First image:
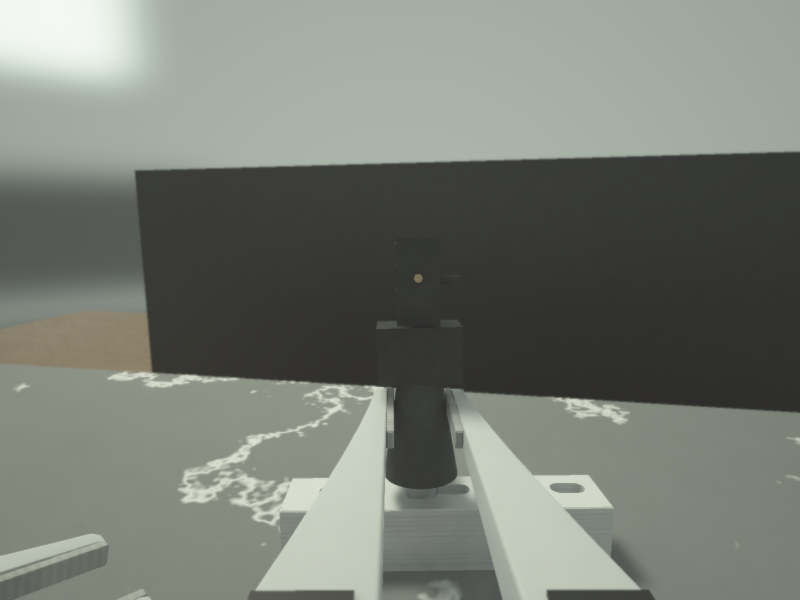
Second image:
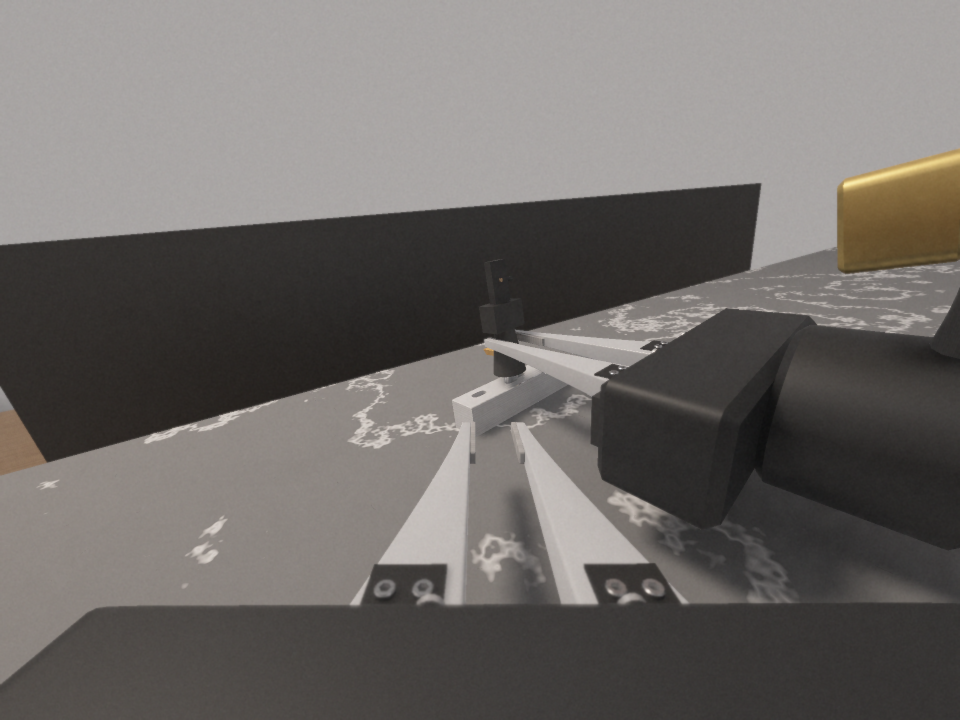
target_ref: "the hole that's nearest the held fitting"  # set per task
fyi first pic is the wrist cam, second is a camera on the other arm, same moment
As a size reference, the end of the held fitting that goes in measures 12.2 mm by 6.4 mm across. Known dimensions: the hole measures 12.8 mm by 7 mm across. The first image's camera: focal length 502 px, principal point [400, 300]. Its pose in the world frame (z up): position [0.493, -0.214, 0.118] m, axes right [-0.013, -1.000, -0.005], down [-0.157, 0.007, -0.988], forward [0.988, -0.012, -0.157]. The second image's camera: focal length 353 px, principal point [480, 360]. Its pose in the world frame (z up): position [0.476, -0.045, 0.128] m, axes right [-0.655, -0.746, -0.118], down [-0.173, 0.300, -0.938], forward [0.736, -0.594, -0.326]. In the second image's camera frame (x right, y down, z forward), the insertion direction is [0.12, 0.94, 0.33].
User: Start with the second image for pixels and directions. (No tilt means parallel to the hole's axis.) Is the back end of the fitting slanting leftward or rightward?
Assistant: It slants leftward.

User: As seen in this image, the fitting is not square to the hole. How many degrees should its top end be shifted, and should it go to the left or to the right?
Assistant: 2 degrees, to the right

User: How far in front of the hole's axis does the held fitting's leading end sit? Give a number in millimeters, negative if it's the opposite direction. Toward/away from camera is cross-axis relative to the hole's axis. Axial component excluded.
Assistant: 11

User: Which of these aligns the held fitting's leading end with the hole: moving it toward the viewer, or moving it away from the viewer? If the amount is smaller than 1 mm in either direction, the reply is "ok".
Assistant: Away

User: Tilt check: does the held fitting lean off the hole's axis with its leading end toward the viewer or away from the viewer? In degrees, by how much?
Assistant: Toward, 1 degree

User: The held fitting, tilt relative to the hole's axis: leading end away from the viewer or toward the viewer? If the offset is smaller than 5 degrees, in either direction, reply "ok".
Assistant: ok

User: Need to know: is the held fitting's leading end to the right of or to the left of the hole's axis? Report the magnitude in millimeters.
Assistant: Left, 6 mm

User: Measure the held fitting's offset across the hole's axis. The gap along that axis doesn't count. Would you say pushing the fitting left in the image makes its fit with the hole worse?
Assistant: Yes

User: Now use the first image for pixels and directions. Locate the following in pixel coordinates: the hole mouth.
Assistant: [452, 489]

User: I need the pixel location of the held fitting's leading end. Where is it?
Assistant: [421, 494]

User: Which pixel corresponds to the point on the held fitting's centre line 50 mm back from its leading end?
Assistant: [418, 358]

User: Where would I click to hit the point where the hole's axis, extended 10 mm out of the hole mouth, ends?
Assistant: [452, 463]

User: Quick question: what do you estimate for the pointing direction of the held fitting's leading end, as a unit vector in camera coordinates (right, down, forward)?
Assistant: [0.02, 0.99, 0.12]

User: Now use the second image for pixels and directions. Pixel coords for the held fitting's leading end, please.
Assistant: [511, 380]

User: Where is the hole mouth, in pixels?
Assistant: [518, 375]

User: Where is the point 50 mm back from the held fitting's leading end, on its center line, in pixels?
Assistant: [502, 318]

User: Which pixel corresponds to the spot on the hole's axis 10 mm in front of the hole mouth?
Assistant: [517, 363]

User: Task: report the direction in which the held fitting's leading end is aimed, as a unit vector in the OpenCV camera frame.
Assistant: [0.16, 0.94, 0.30]

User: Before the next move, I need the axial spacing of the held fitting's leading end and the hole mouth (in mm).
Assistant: 0 mm

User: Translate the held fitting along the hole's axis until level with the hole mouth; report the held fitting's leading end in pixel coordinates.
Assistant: [511, 381]

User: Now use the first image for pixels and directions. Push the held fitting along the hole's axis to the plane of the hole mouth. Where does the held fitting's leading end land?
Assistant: [421, 494]

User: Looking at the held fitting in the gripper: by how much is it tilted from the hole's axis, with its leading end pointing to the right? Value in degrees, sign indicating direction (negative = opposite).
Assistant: 1

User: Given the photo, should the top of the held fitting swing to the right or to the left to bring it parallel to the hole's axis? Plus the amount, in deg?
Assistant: Right, 1 degree
